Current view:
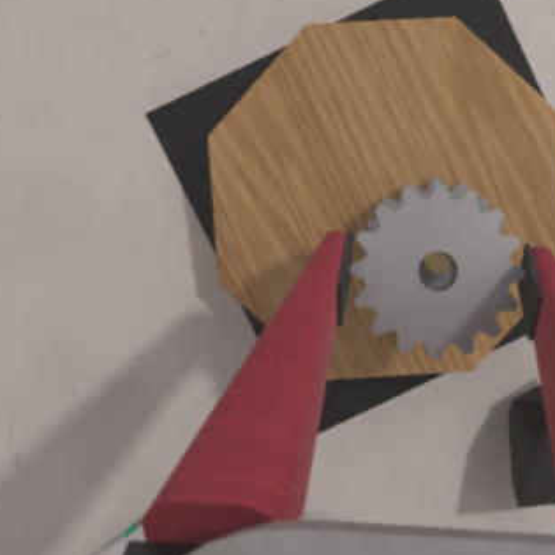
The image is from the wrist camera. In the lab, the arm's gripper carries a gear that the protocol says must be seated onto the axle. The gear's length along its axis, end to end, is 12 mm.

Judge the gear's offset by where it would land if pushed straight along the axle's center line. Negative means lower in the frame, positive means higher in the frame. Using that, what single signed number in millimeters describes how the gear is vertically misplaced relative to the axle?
-3 mm
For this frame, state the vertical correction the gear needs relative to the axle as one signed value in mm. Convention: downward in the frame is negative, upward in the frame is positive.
+3 mm
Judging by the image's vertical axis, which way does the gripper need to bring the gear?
Up
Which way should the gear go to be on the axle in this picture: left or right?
right
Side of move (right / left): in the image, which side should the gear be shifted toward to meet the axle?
Right
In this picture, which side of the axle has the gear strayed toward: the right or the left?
It has strayed toward the left.
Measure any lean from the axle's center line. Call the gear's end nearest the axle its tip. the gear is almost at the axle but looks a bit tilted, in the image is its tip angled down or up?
its tip is angled down.
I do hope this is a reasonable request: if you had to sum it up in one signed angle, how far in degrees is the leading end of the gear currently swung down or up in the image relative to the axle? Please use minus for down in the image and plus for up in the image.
-5°
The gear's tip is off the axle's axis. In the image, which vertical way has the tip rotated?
Down
